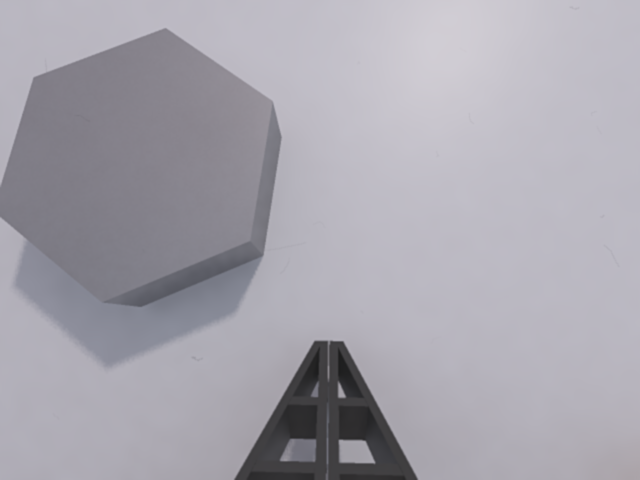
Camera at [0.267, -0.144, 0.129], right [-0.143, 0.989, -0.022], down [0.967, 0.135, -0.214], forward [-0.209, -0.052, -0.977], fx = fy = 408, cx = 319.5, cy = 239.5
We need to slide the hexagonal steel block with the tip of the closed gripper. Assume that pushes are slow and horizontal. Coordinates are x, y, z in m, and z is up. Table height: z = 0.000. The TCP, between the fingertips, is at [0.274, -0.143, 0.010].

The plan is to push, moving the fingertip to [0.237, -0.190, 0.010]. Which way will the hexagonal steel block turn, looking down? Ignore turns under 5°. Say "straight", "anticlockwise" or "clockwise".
straight

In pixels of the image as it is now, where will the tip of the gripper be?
[192, 208]

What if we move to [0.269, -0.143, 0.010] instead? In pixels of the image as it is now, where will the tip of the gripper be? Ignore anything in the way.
[331, 339]

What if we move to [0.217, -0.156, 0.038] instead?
[307, 116]
